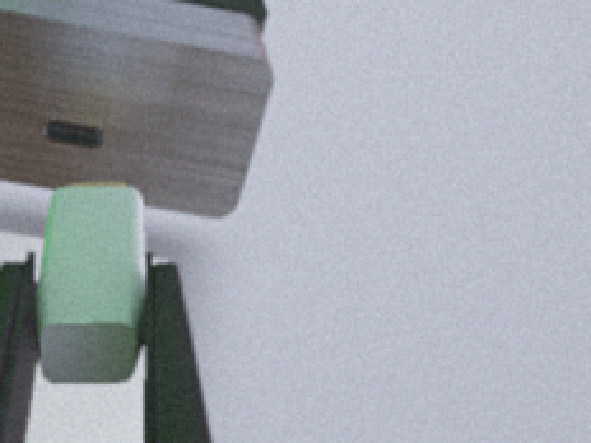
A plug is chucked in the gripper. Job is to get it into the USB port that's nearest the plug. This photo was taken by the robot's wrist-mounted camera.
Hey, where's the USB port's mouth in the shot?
(73, 134)
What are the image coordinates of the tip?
(98, 190)
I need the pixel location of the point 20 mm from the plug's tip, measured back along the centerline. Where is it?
(93, 269)
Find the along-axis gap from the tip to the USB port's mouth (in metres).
0.010
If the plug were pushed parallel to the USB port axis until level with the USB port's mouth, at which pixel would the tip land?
(99, 149)
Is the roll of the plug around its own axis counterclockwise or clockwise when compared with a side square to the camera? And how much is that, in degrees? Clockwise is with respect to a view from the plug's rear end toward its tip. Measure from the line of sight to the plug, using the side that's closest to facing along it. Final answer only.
4° counterclockwise
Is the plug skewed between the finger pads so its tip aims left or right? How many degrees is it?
2° left
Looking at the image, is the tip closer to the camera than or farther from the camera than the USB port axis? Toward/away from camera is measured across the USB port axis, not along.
Farther
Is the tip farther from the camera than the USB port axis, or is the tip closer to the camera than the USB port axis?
Farther
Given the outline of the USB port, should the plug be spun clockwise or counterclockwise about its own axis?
Clockwise
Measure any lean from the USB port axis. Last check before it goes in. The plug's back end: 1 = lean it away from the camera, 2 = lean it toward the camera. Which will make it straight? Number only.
1
